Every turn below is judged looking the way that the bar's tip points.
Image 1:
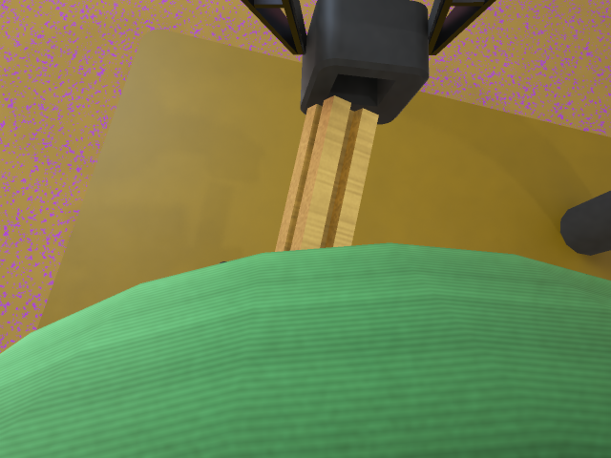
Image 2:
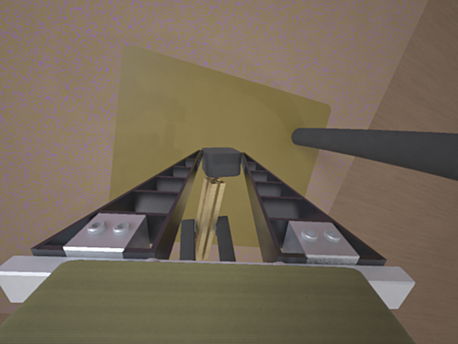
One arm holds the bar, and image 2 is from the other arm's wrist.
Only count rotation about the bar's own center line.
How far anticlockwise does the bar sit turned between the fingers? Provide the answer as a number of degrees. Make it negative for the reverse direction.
-26.3

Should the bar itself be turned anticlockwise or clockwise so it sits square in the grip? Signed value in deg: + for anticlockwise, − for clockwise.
+26.3
